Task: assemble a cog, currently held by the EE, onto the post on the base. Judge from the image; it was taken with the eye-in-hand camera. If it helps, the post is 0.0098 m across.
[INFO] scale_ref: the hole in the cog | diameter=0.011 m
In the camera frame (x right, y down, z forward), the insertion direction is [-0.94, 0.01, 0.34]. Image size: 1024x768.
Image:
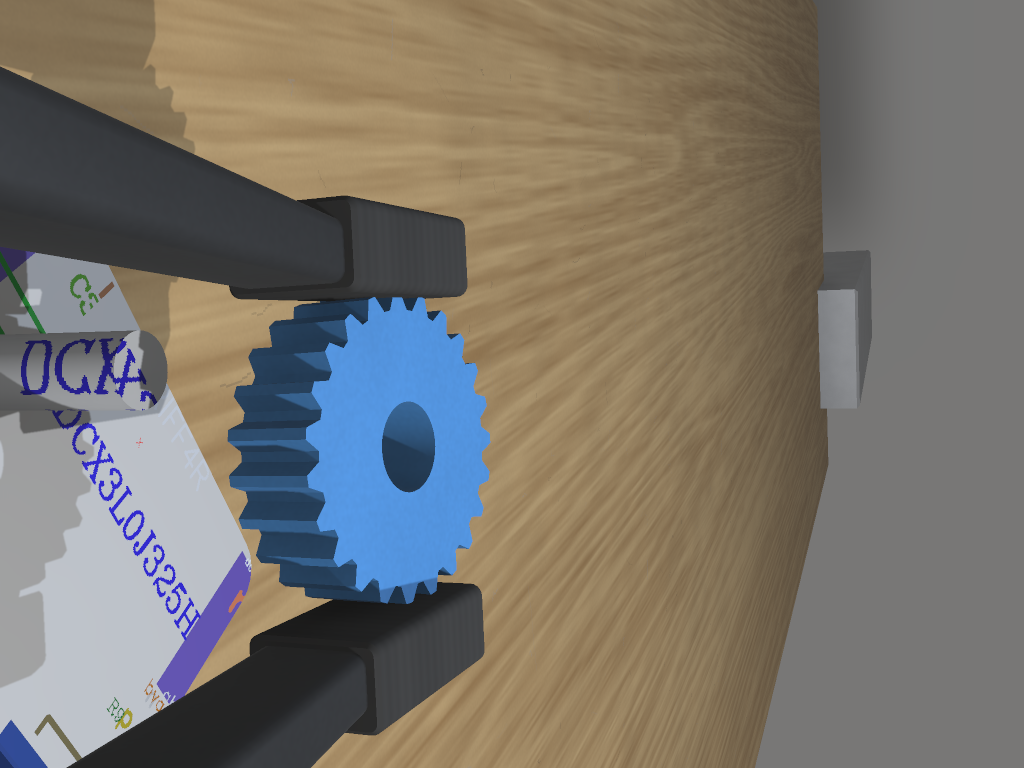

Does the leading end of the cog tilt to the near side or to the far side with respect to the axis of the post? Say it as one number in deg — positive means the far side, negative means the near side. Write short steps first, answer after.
If it were straight, the cog would be seen about 60° from end-on
It's seen about 50° from end-on
Its back end leans 60 - 50 = 10° to the near side, so its leading end points to the far side
Final answer: 10

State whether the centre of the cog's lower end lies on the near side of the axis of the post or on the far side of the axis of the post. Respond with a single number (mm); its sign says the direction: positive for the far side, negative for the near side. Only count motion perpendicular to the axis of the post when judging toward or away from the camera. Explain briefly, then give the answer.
Leading end at (336, 447), post at (141, 370)
Gap along the axis ≈ 20.1 mm
Pushed straight on, it lands at (203, 446)
Its miss has a component of 62.0 px to the far side
Scale that way ≈ 5.05 px/mm
Offset = 62.0 / 5.05 = 12.3 mm
Final answer: 12.3

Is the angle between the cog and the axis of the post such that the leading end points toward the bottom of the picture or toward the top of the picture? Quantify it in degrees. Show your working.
Leading end at (336, 447)
10 mm back along its center line: (400, 446)
If it were straight, that would be at (407, 448)
The difference has a component of 2.4 px toward the top of the picture
At about 8.17 px/mm, that's 2.4 / 8.17 = 0.3 mm
Its back end leans asin(0.3 / 10) = 2° that way, so its leading end points toward the bottom of the picture
Final answer: down, 2 degrees

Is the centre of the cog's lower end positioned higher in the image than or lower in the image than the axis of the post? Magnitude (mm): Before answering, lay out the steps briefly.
Leading end at (336, 447), post at (141, 370)
Gap along the axis ≈ 20.1 mm
Pushed straight on, it lands at (203, 446)
Its miss has a component of 75.7 px toward the bottom of the picture
Scale that way ≈ 7.84 px/mm
Offset = 75.7 / 7.84 = 9.7 mm
Final answer: lower, 9.7 mm

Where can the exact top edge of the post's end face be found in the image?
(142, 330)

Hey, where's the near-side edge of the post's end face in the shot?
(113, 368)

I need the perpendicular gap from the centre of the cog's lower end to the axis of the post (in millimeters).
15.6 mm
